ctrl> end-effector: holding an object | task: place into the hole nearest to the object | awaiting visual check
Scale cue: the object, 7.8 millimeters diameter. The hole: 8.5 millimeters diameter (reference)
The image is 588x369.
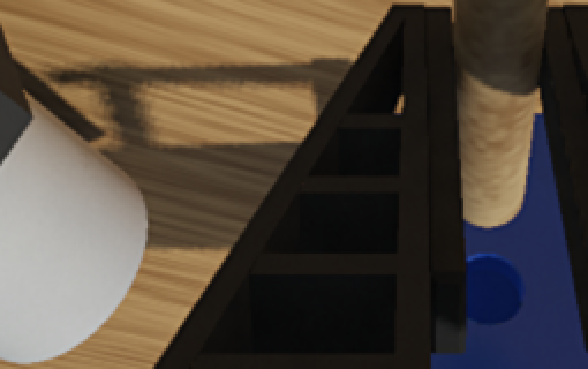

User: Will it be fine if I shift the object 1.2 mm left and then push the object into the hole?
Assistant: Not yet. That move goes the wrong way. Move the object 1.2 mm right. Then slide it straight in.
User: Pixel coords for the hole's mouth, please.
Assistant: (488, 288)
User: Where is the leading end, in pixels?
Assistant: (486, 191)
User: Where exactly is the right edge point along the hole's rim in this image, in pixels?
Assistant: (522, 293)
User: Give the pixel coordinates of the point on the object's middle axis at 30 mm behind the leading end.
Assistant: (497, 39)
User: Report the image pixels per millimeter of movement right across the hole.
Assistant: 8.3
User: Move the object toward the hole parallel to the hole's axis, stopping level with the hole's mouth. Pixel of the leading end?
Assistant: (477, 290)
